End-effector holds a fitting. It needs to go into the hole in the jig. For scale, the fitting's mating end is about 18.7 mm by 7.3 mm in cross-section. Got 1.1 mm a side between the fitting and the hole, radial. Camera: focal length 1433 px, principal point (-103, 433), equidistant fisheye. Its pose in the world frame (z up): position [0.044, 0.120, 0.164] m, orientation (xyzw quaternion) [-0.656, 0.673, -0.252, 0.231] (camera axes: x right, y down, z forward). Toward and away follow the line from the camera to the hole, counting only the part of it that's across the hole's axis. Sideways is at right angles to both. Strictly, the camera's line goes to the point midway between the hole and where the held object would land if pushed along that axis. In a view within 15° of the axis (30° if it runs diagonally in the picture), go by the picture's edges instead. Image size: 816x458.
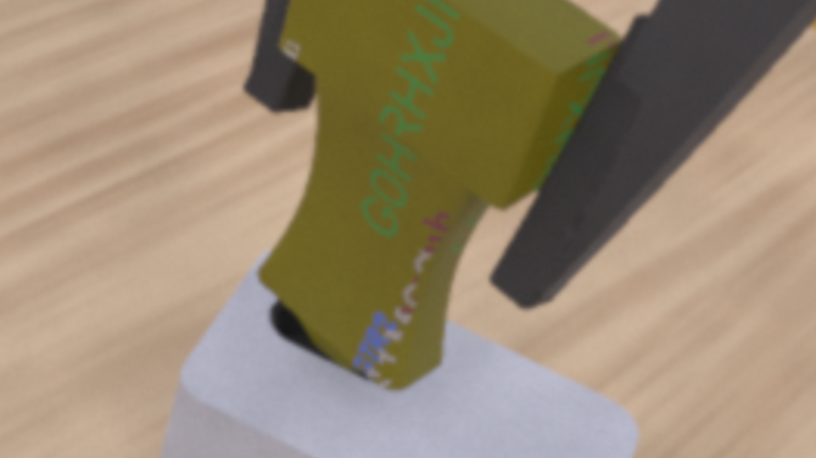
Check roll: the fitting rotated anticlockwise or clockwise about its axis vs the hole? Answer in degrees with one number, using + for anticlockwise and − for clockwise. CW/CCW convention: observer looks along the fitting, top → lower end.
-21
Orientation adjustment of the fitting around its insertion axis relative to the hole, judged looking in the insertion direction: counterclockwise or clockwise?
counterclockwise
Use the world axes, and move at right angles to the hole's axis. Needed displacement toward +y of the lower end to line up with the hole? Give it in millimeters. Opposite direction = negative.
-1.7
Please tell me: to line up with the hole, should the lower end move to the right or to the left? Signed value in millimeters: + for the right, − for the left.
0.2
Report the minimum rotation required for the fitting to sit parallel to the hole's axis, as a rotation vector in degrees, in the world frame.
[-1, 1, 0]
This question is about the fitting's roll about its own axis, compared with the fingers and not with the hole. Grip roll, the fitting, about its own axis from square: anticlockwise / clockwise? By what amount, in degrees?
0°
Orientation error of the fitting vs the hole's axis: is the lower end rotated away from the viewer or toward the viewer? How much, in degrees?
0°
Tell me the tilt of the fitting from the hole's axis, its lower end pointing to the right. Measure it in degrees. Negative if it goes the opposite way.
-1
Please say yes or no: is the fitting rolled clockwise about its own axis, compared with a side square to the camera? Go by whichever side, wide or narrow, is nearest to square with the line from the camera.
yes
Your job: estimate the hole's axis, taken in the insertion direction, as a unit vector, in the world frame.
[0.00, 0.00, -1.00]
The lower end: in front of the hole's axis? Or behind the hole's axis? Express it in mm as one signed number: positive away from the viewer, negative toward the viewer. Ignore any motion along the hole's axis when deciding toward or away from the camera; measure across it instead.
-3.5
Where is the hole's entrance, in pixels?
(342, 337)
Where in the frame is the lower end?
(335, 352)
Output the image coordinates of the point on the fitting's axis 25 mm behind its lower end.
(382, 222)
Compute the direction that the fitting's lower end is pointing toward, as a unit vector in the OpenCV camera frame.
[-0.03, 0.64, 0.77]
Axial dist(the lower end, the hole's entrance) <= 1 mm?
yes
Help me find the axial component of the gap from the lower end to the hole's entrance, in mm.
0.2 mm
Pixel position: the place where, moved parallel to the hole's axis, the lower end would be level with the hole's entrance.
(335, 352)
